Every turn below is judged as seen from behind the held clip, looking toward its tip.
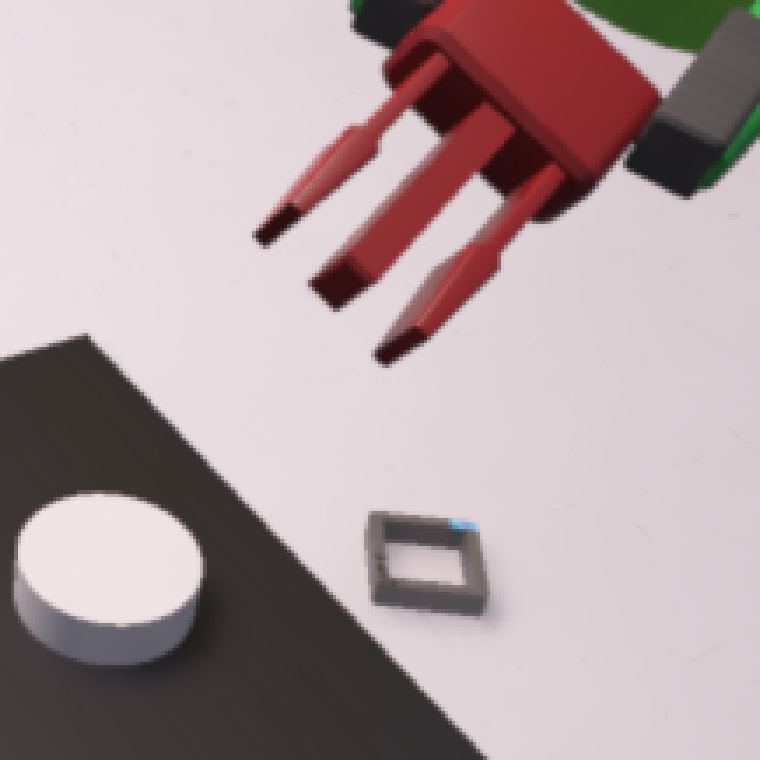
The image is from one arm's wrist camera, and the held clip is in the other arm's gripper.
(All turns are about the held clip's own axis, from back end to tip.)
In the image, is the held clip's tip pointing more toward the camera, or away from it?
Toward
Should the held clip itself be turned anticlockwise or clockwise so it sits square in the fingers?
Clockwise
